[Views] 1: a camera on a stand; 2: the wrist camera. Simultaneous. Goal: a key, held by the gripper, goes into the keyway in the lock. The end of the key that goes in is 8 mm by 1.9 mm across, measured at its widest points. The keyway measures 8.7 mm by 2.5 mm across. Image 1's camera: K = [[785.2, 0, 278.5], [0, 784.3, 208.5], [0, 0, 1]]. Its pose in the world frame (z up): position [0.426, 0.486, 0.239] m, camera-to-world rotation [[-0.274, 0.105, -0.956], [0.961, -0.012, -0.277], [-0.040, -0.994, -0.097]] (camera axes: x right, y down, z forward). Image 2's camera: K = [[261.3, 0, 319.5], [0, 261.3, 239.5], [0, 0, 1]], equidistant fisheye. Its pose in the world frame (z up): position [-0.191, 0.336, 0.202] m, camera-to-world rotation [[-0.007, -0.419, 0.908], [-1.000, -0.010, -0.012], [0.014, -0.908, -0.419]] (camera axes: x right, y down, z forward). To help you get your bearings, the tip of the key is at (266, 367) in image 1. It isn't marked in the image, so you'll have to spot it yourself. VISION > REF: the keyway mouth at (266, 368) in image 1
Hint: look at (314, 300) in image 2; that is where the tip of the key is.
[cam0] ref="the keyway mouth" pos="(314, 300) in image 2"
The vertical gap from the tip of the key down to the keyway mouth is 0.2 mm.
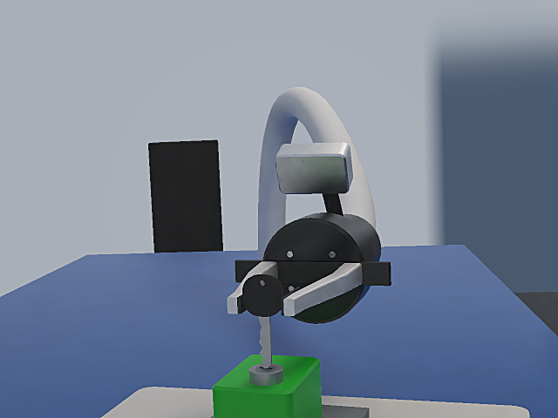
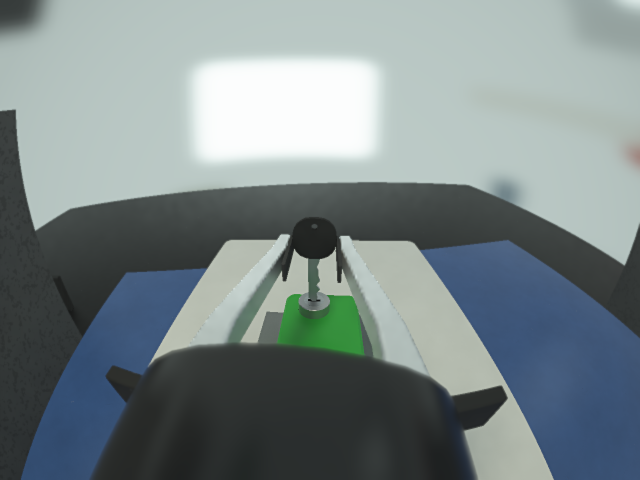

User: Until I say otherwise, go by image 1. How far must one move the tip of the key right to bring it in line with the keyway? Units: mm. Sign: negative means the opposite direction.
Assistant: 0.0

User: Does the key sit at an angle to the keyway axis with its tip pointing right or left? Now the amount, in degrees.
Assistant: 0°

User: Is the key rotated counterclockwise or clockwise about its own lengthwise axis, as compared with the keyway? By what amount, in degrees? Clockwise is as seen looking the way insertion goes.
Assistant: Can't tell exactly from this view: somewhere between 14° clockwise and 17° counterclockwise. I'd look again from closer, or from another side.

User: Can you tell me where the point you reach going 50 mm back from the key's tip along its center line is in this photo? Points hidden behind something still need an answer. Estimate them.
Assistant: (262, 291)

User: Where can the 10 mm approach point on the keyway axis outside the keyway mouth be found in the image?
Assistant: (265, 353)

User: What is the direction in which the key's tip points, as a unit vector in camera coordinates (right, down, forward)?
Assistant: [0.04, 0.99, 0.10]

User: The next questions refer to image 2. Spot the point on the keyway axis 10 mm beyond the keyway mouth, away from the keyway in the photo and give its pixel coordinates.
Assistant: (314, 288)

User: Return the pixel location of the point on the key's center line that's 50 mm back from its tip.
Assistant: (314, 234)

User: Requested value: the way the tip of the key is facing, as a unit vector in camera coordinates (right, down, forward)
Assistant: [-0.01, 0.91, 0.42]

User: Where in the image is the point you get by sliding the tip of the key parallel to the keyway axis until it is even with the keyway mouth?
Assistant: (314, 300)

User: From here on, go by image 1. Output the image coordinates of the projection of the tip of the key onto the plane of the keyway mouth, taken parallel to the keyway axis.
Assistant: (266, 368)
